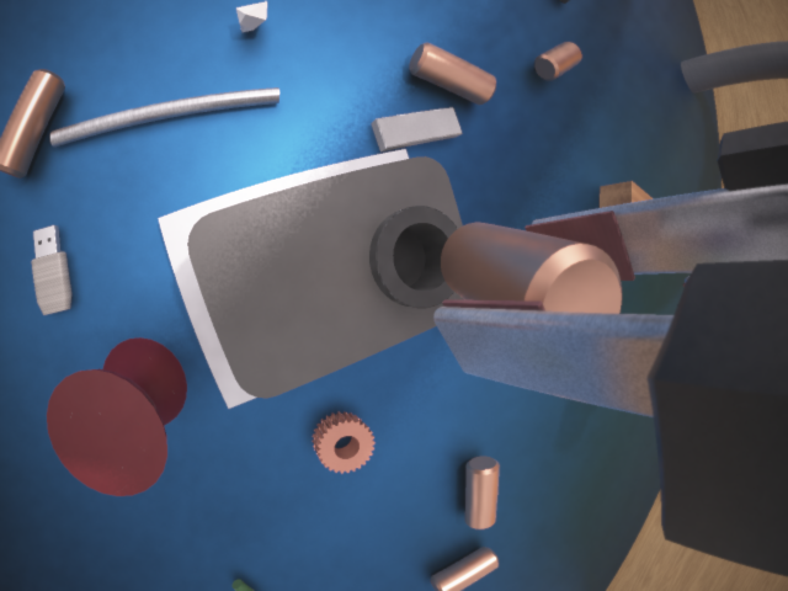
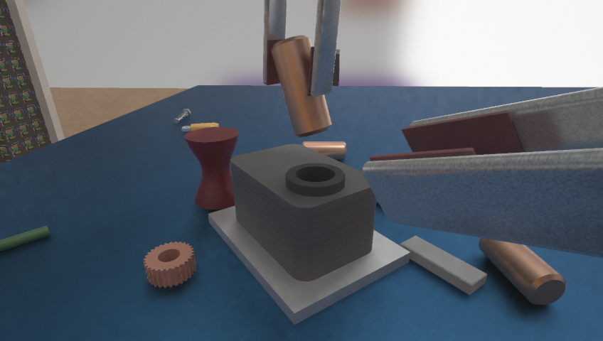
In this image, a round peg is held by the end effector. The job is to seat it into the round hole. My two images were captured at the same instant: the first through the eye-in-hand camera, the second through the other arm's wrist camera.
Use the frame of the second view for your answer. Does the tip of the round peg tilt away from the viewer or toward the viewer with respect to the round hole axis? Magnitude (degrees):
toward, 11°
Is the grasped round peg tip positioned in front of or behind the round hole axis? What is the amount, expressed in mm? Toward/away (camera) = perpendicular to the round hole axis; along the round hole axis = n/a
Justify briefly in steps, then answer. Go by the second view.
The second view: tip at [313, 132], round hole at [315, 173]
The first view: tip at [474, 259], round hole at [424, 256]
Let g be the gap along the axis, d the offset away from the second view's camera, and s the offset to the right in the second view
s ≈ -0.9 mm
In the second view it looks 21.1 mm out along the axis: 0.92 g + 0.4 d = 21.1
In the first view it looks 13.1 mm out along the axis: 0.49 g - 0.8 d + 0.35 s = 13.1
Solving: g = 23.9 mm, d = -2.1 mm
=> in front, 2.1 mm
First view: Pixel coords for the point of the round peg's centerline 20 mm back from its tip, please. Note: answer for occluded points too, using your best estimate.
[508, 275]
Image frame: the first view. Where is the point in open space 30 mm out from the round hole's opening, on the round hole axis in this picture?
[483, 252]
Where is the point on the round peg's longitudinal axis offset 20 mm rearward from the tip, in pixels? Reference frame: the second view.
[303, 94]
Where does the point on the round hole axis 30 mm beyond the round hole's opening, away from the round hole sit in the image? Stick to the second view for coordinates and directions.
[315, 120]
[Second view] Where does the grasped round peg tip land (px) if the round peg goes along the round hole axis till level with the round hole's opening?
[313, 175]
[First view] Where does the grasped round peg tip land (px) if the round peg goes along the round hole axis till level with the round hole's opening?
[429, 261]
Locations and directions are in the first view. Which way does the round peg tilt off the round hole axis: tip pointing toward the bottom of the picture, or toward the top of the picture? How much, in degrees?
up, 10°
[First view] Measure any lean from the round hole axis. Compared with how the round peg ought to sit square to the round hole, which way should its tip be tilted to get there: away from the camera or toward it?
Toward it
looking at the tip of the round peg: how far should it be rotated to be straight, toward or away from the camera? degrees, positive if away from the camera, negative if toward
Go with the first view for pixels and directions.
-16°
